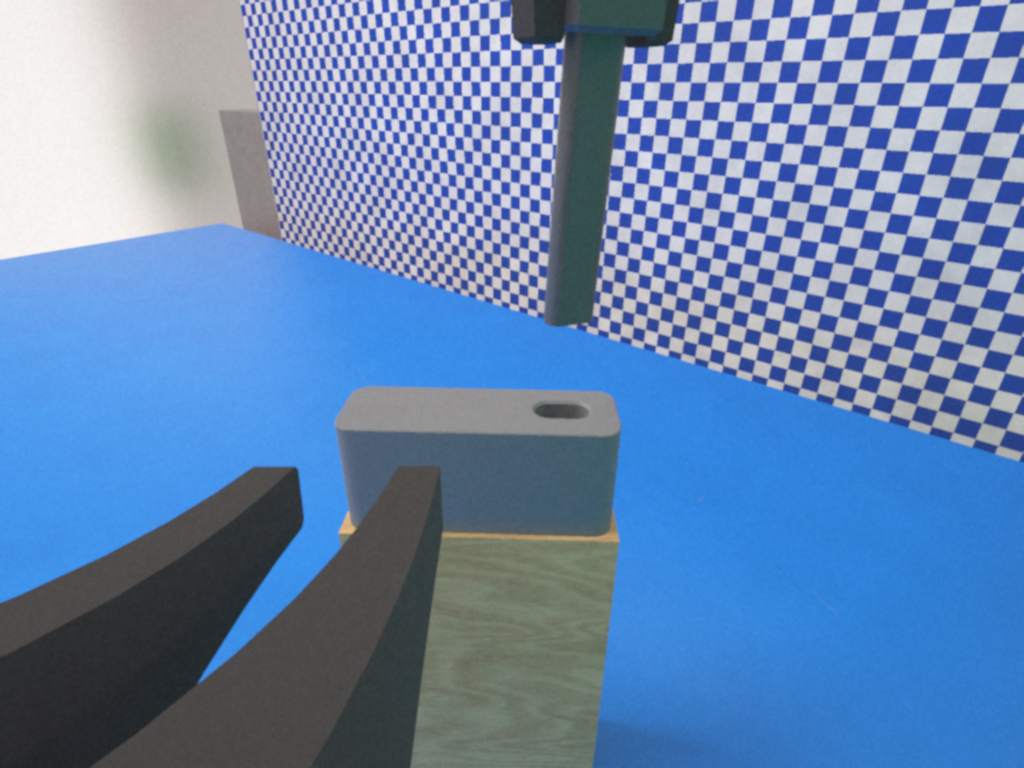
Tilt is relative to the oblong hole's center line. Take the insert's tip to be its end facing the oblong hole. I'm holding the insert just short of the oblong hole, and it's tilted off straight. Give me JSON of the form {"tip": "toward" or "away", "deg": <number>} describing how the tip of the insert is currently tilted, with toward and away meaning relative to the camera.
{"tip": "away", "deg": 2.4}
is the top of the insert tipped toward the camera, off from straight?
yes
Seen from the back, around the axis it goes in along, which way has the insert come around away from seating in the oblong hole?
Counterclockwise
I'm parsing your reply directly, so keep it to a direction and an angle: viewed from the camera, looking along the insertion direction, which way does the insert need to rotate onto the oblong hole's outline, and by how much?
clockwise 25.4°
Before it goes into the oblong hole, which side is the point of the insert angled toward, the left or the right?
It's angled toward the left.
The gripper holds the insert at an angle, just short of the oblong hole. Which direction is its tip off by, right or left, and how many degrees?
Left, 2.3 degrees
